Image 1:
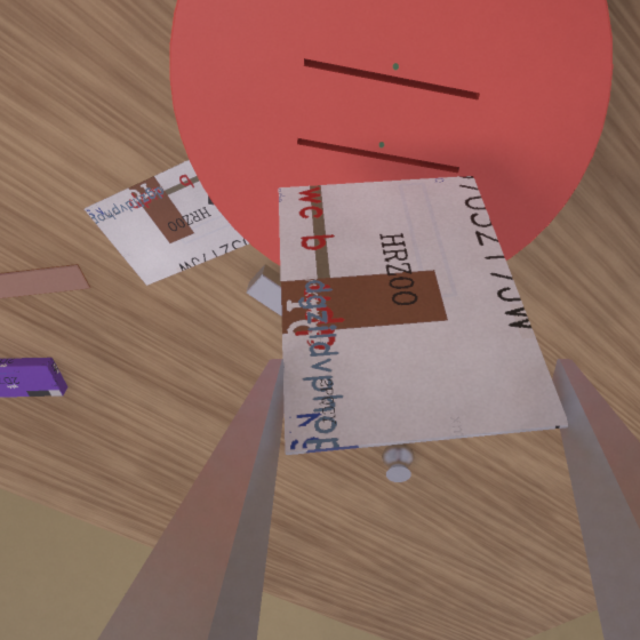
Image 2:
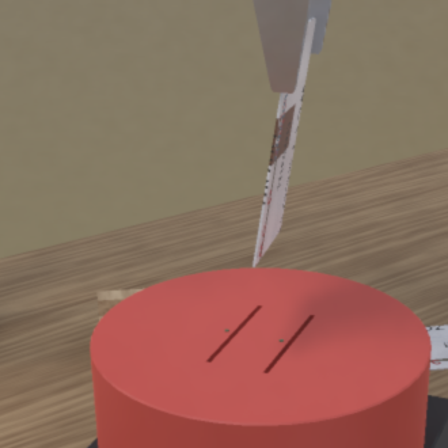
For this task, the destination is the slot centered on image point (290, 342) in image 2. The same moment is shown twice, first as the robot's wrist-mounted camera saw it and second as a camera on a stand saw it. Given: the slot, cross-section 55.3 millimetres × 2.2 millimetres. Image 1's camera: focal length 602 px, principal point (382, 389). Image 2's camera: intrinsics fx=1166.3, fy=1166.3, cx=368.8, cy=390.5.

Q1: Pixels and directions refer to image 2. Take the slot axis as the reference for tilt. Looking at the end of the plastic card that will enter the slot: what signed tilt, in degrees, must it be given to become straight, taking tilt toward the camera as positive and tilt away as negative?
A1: -5°

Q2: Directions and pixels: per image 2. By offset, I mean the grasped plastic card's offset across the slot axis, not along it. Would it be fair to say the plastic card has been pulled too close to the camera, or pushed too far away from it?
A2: pushed

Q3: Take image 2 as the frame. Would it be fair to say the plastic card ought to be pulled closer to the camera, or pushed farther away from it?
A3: pulled

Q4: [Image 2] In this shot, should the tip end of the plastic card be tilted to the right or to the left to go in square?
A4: It should be tilted to the right.

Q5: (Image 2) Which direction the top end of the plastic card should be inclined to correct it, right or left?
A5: It should be inclined to the left.

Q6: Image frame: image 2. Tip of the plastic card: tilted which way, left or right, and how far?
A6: 9° to the left

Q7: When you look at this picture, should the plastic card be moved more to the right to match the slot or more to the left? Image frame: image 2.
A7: right
